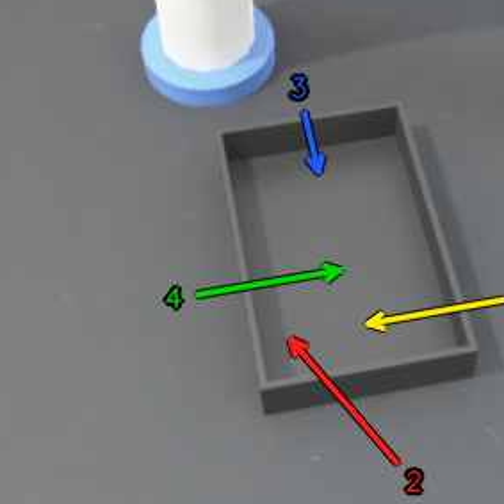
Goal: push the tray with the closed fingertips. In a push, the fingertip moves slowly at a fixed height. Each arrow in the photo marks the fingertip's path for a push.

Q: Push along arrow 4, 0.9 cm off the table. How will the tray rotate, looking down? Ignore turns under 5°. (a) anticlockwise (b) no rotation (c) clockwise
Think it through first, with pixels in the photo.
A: The push goes from (197, 294) to (339, 270).
In the photo, it goes mostly right.
The center of mass is at (337, 253).
The push's line passes below the center of mass.
Pushing right, below the center of mass, turns it counterclockwise.
Answer: a
